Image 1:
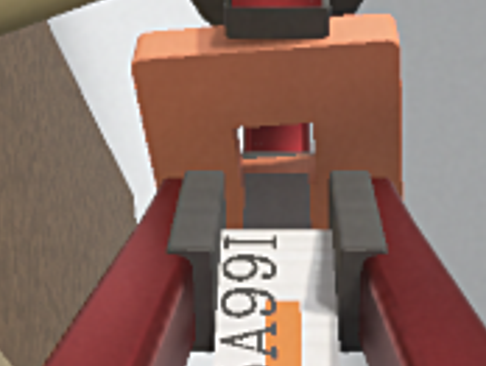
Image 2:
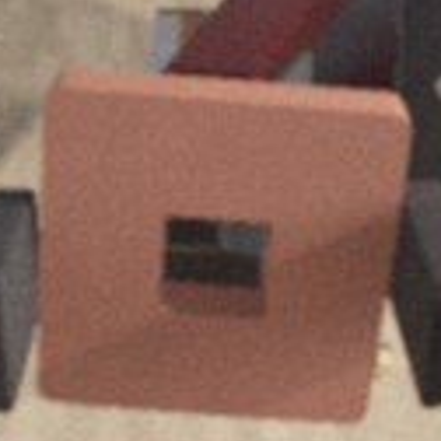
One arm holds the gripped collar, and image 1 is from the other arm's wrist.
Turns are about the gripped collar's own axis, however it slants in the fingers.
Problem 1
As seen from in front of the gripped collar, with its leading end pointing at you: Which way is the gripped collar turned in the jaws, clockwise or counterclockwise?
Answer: Counterclockwise

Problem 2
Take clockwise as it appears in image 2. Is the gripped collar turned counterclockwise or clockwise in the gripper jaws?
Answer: Clockwise

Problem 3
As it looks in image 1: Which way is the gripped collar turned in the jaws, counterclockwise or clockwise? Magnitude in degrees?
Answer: Counterclockwise, 5.1°

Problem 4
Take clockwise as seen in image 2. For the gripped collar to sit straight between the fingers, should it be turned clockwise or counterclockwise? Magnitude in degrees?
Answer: Counterclockwise, 5.1°
